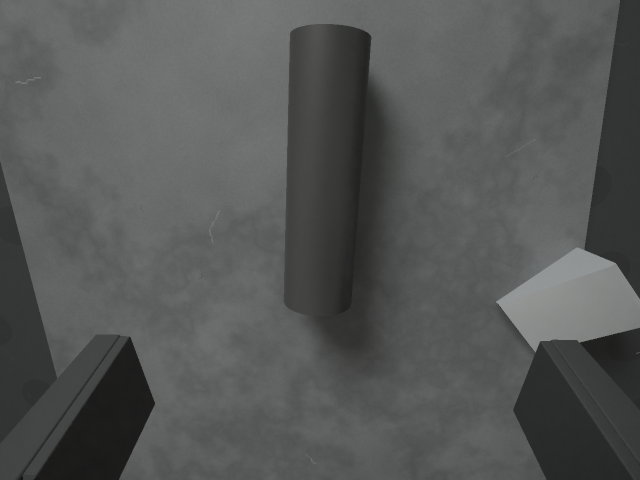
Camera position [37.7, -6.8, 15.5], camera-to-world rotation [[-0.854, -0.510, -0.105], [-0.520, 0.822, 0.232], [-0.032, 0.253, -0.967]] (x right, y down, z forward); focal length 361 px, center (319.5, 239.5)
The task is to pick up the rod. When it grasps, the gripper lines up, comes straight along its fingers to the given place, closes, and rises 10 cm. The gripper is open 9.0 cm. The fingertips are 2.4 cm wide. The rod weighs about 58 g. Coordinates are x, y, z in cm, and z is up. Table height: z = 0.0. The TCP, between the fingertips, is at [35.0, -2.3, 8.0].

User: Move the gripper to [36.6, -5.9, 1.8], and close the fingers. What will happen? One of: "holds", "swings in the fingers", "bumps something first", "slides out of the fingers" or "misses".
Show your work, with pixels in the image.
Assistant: Open fingertips: [226, 182] and [467, 181]
Their height above the table: 1.8 cm
Way in: clear.
The fingers overlap it by 1.4 cm from their tips.
Width at the pads: 2.8 cm
Once gripped, the pads press on it about 5° from head-on.
Weight: about 58 g
Center of mass: [323, 181]
The pads can hold that.
Answer: holds
